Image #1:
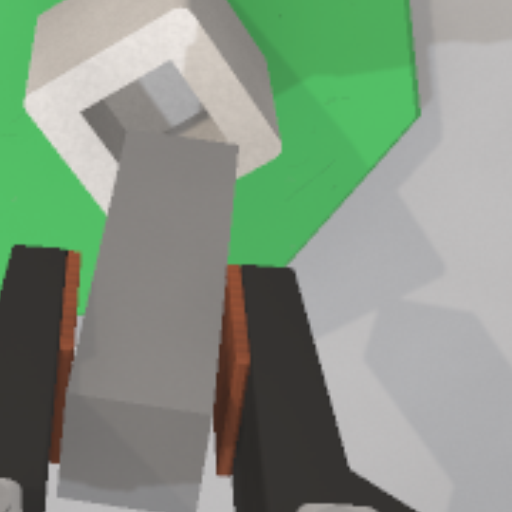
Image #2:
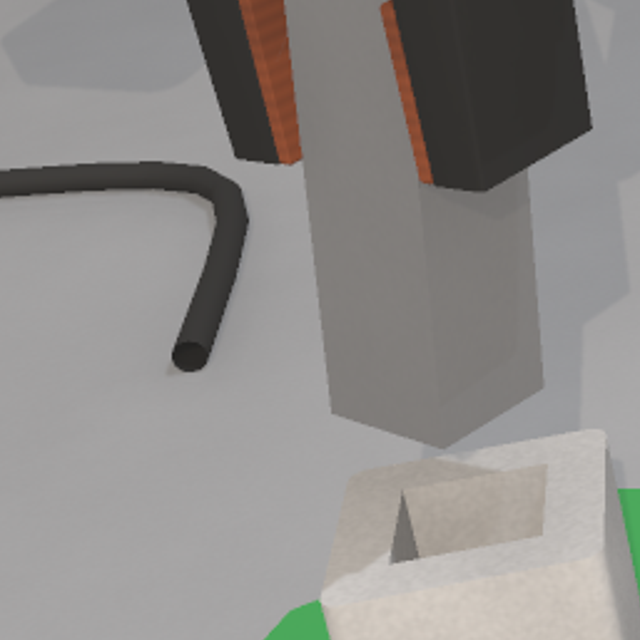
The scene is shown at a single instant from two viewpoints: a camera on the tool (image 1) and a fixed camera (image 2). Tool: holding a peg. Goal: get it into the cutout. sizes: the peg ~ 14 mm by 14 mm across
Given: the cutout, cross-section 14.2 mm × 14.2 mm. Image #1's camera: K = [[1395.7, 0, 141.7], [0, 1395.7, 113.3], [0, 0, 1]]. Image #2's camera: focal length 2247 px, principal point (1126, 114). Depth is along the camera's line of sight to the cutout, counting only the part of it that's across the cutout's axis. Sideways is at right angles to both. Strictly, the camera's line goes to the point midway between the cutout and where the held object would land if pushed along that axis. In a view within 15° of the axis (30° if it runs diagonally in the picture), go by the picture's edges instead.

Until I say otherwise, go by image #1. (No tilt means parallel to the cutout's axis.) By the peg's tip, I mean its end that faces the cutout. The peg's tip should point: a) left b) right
a

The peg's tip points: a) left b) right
b

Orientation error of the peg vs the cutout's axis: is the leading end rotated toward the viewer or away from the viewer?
toward

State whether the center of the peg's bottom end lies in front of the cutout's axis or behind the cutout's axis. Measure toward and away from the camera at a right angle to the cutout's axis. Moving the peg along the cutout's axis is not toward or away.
behind

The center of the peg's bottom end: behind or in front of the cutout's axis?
behind
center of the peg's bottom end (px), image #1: (176, 183)
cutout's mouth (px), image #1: (154, 126)
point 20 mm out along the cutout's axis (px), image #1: (155, 206)
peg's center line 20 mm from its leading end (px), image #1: (161, 280)
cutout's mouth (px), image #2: (470, 512)
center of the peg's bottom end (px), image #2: (439, 400)
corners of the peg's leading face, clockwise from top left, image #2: (331, 413), (435, 355), (544, 387), (443, 449)
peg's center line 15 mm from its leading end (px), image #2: (425, 260)
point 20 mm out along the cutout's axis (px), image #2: (427, 329)
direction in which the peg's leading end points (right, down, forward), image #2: [-0.03, 0.93, 0.36]
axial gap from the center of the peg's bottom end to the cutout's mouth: 11 mm
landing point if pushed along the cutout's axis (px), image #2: (462, 496)
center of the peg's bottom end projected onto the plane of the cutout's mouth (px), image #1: (174, 141)

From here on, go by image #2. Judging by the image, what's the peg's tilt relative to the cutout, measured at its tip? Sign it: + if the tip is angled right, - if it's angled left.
-6.7°

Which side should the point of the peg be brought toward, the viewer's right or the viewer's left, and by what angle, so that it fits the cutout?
The viewer's right, 6.7°

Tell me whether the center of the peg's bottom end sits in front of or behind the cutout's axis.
behind

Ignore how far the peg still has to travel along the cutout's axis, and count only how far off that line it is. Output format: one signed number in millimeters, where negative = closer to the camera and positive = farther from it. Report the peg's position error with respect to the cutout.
4
